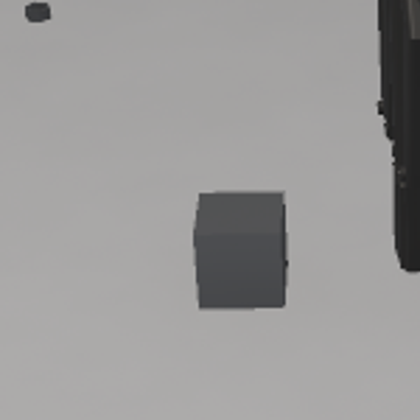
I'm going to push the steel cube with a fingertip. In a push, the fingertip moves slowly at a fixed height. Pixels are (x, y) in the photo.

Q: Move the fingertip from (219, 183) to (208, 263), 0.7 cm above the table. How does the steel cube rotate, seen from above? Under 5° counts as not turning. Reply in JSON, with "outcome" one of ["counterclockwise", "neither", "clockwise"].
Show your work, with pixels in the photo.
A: In the photo, it goes mostly down.
The center of mass is at (241, 250). Projected to the push's height, it's at (242, 267).
The push's line passes left of the center of mass.
Pushing down, left of the center of mass, turns it counterclockwise.
Answer: {"outcome": "counterclockwise"}
